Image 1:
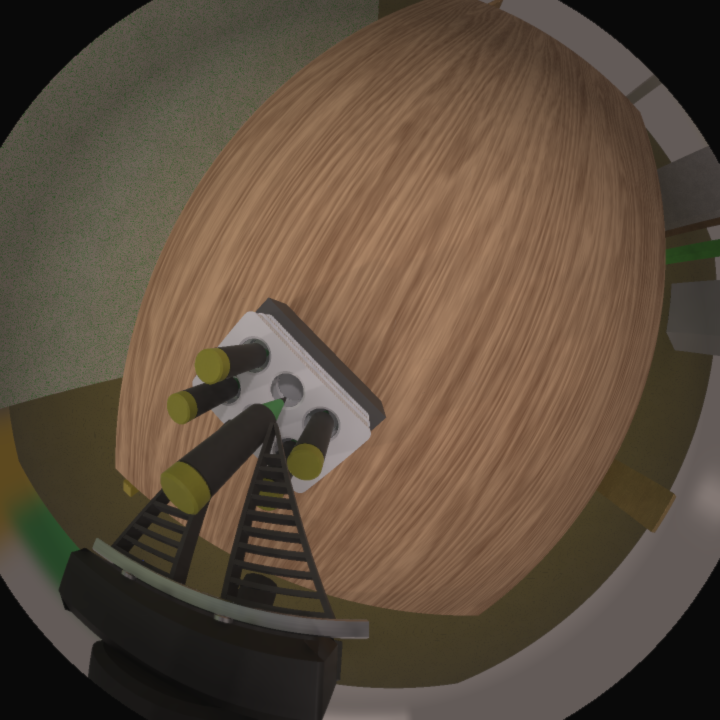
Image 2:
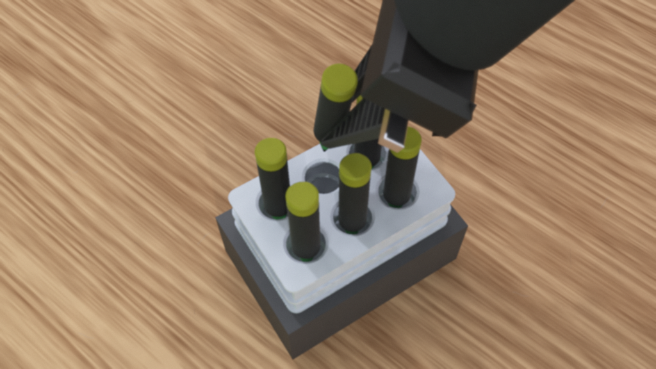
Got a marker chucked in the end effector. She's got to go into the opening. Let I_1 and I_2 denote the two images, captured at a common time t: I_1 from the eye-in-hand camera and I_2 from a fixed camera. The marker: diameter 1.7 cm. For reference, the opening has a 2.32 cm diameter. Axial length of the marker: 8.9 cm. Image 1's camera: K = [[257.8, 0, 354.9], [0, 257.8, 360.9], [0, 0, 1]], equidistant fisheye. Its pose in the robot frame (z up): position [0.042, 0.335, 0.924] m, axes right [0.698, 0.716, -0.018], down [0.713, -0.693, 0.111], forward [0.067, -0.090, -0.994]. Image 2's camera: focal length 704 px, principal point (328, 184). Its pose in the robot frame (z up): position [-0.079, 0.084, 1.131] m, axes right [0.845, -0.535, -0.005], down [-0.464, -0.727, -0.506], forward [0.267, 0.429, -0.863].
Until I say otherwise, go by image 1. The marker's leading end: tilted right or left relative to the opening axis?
Right
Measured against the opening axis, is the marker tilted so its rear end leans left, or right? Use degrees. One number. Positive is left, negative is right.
9
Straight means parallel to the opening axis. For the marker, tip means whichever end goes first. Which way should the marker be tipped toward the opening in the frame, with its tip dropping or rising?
dropping
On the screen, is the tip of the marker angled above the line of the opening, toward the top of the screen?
Yes
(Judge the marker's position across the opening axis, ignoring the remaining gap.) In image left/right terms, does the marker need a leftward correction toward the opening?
Yes
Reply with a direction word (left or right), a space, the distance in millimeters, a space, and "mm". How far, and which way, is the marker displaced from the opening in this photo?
right 5 mm
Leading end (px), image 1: (285, 398)
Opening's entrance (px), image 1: (286, 390)
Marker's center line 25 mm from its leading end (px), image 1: (264, 416)
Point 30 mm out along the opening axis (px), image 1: (271, 402)
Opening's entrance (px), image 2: (323, 176)
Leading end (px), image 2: (324, 150)
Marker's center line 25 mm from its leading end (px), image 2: (328, 133)
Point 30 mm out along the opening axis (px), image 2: (322, 149)
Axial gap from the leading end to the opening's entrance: 21 mm
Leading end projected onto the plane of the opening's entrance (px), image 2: (324, 169)
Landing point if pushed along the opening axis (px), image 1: (294, 390)
